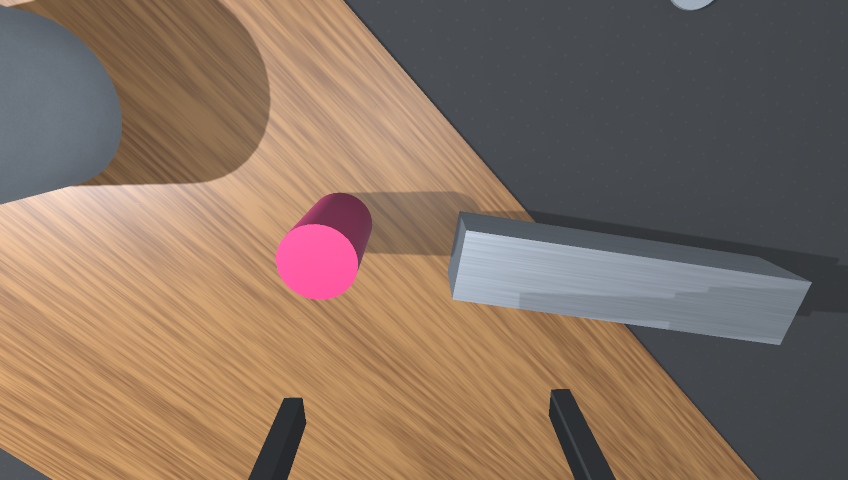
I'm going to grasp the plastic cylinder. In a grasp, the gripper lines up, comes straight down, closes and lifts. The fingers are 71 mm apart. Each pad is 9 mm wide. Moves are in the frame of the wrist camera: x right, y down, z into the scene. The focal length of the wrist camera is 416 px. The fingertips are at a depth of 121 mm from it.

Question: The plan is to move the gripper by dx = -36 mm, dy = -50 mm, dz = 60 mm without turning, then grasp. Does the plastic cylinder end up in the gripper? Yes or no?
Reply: Yes

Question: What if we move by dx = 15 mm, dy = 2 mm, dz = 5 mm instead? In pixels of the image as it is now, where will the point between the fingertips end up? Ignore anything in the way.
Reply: (478, 406)
